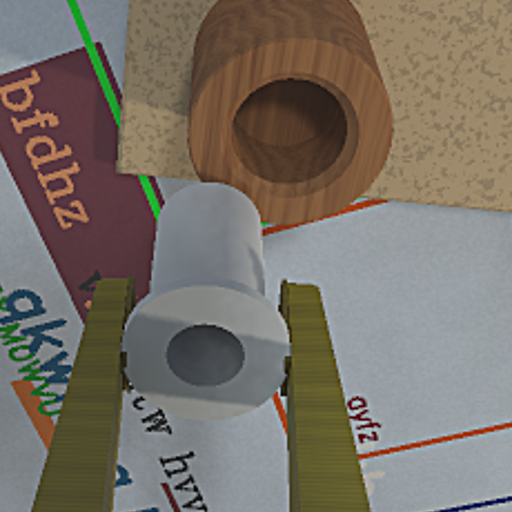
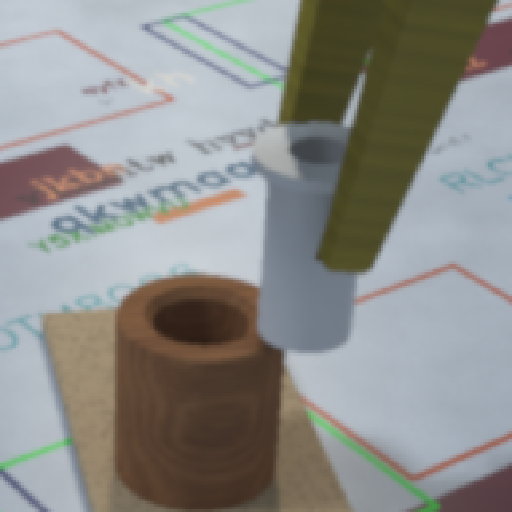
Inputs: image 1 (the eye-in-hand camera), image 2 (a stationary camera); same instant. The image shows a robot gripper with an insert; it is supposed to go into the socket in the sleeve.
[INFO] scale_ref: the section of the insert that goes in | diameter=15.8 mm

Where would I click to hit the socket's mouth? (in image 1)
(289, 137)

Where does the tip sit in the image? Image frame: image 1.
(209, 228)

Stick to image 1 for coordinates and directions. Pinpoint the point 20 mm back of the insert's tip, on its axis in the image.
(206, 302)

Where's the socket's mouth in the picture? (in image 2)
(201, 315)

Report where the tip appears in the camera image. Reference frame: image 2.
(304, 328)

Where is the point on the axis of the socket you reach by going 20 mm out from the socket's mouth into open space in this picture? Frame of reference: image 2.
(206, 208)

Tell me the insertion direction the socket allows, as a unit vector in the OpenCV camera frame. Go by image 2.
[-0.02, 0.78, 0.62]

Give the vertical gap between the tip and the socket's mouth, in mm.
1.8 mm

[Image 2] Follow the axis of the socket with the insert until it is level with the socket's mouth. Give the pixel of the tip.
(303, 337)

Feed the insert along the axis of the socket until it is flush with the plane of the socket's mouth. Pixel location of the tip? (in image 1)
(209, 222)

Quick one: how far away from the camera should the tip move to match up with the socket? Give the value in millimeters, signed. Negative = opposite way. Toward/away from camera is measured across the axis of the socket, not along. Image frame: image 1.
-13.6

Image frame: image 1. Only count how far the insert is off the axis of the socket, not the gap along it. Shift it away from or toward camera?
Toward

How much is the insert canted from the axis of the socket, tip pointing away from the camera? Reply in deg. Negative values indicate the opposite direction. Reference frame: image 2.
0
